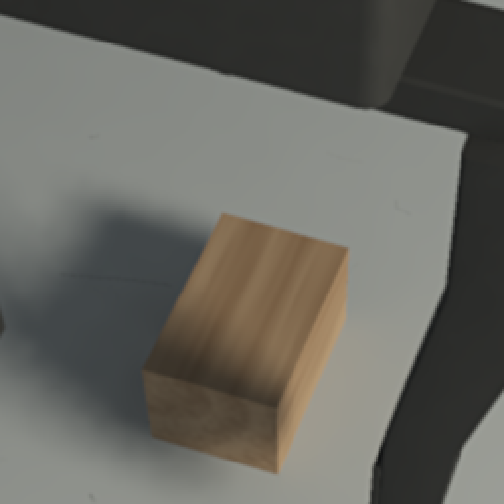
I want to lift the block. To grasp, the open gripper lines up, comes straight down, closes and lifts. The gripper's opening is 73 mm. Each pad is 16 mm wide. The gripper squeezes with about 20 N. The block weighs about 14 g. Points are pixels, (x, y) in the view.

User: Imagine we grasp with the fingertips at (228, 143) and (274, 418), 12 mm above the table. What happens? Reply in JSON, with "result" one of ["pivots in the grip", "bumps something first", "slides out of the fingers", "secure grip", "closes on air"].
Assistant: {"result": "bumps something first"}
